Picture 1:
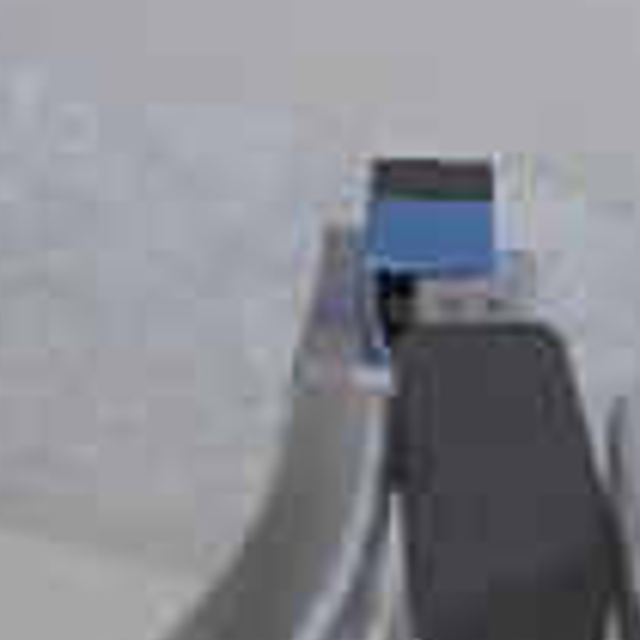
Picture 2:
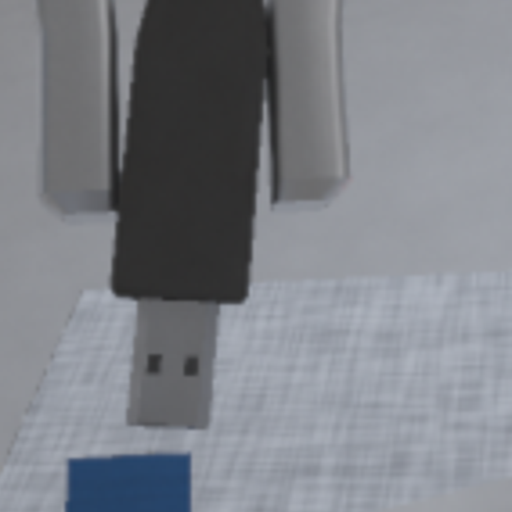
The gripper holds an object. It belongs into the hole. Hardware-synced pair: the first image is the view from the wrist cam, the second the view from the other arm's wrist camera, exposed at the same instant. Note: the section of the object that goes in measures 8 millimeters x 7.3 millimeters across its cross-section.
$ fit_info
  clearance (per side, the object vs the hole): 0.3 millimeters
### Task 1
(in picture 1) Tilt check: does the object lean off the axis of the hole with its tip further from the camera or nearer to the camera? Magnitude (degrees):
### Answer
3° nearer
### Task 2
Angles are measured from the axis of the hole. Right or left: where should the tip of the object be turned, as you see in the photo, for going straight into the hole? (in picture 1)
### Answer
right
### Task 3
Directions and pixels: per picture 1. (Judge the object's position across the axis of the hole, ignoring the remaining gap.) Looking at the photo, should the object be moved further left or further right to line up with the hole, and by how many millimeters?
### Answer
Further left, 3.4 mm
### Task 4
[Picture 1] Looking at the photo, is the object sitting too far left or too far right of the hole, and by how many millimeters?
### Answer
Too far right, 3.4 mm
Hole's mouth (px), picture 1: (425, 313)
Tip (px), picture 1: (465, 314)
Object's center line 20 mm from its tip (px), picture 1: (487, 439)
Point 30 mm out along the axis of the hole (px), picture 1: (414, 489)
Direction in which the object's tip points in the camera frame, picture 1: [-0.08, -0.54, 0.84]
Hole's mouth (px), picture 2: (131, 455)
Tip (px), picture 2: (167, 426)
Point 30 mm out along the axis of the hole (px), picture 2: (135, 144)
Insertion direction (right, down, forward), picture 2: [0.05, 0.94, -0.34]
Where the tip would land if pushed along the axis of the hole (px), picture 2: (167, 454)
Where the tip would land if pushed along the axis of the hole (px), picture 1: (465, 301)
